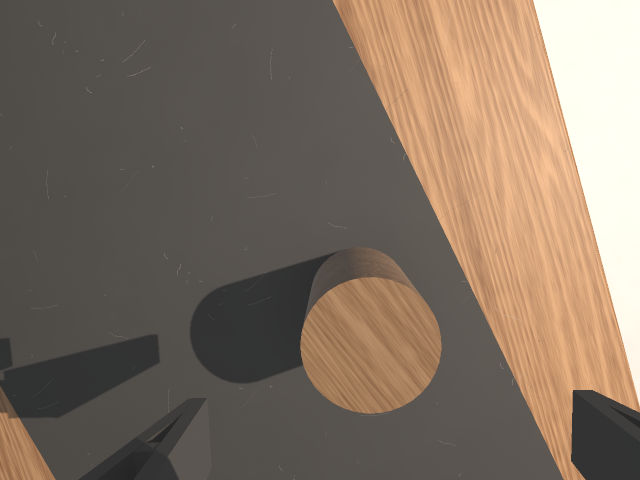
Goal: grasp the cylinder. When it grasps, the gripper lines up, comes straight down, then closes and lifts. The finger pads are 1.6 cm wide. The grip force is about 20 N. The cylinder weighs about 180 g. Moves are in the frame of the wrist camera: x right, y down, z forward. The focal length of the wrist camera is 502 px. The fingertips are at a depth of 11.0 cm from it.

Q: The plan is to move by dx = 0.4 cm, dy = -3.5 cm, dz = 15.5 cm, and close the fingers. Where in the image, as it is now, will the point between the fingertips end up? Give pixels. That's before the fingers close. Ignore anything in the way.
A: [356, 252]

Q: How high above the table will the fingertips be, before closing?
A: 5.4 cm

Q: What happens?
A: It slips out as the fingers close.
